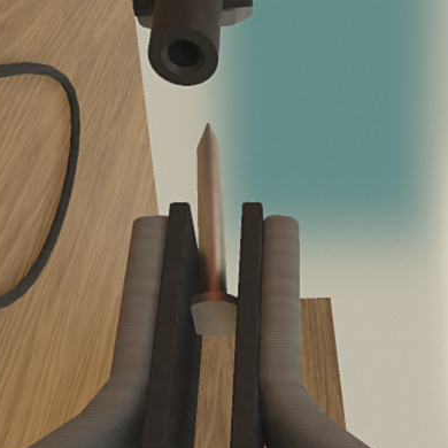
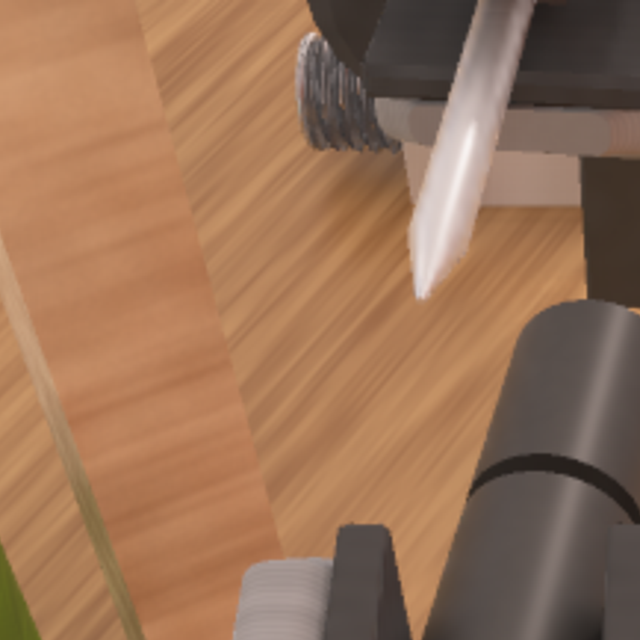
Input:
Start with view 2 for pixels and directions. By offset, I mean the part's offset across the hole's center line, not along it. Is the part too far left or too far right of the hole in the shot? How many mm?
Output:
Left, 8 mm

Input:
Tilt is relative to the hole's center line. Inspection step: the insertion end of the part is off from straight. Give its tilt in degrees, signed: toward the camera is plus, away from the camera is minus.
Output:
-3°

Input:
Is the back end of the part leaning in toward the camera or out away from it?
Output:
toward

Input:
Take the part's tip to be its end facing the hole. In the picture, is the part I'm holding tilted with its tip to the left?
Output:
No

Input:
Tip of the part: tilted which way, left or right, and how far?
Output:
3° to the right

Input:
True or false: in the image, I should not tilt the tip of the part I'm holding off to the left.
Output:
False
